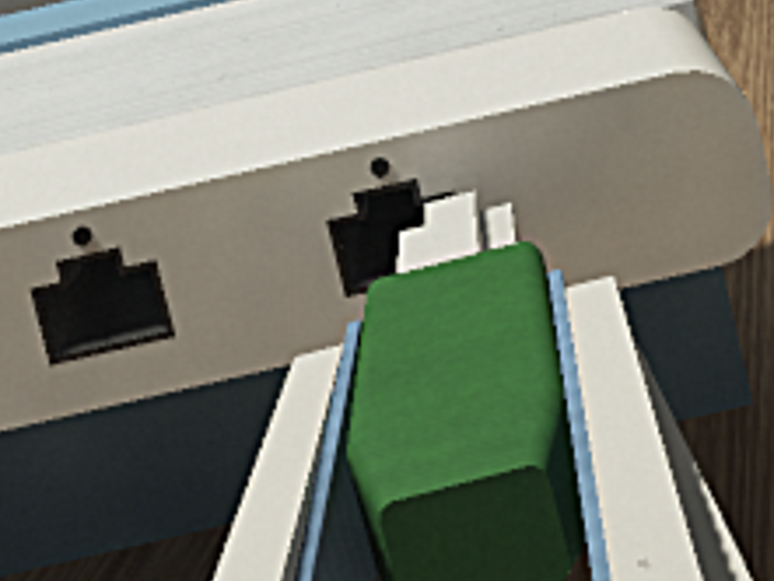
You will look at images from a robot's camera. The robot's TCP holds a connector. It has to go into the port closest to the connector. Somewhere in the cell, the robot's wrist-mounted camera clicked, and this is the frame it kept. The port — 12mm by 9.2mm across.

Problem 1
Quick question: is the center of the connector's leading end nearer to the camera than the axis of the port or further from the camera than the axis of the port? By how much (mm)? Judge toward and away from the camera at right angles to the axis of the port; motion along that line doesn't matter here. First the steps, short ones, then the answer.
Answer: Tip at [463, 247], port at [399, 244]
Gap along the axis ≈ 2.4 mm
Pushed straight in, it lands at [463, 237]
Its miss has a component of 10.1 px nearer to the camera
Scale that way ≈ 9.35 px/mm
Offset = 10.1 / 9.35 = 1.1 mm
Answer: 1.1 mm nearer
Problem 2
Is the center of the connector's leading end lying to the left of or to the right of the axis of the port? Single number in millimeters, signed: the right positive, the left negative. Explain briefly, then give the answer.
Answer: Tip at [463, 247], port at [399, 244]
Gap along the axis ≈ 2.4 mm
Pushed straight in, it lands at [463, 237]
Its miss has a component of 63.9 px to the right
Scale that way ≈ 9.61 px/mm
Offset = 63.9 / 9.61 = 6.6 mm
Answer: +6.6
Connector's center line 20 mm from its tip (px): [467, 346]
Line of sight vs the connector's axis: 24 deg
